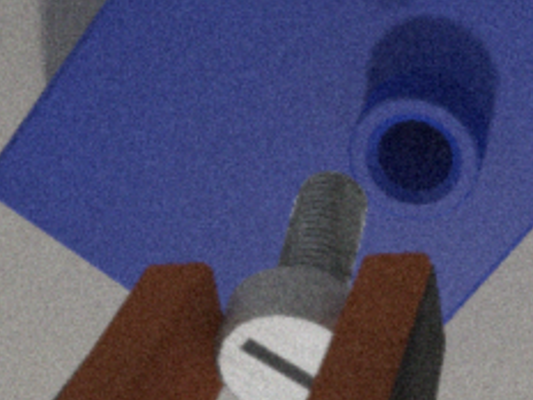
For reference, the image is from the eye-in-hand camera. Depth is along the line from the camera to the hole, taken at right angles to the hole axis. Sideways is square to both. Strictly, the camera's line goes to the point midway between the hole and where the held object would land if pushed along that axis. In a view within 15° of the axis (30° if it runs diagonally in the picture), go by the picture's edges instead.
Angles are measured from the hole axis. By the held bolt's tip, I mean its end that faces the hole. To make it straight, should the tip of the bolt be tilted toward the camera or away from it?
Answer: The tip should be tilted 9° away from the camera.
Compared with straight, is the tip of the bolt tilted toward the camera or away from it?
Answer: The tip is tilted 9° toward the camera.
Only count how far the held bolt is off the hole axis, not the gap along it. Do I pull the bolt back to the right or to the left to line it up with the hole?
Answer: right
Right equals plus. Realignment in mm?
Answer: 6.6 mm
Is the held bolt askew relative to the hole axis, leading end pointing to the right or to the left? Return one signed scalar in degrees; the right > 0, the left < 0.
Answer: -6
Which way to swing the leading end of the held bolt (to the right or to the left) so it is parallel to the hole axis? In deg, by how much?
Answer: Right, 6°
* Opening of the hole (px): [413, 160]
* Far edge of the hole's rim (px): [399, 191]
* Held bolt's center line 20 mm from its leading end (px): [305, 306]
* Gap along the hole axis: 15.3 mm
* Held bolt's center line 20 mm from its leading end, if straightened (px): [296, 274]
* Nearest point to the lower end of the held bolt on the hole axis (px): [393, 209]
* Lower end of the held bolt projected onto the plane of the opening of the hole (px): [357, 149]
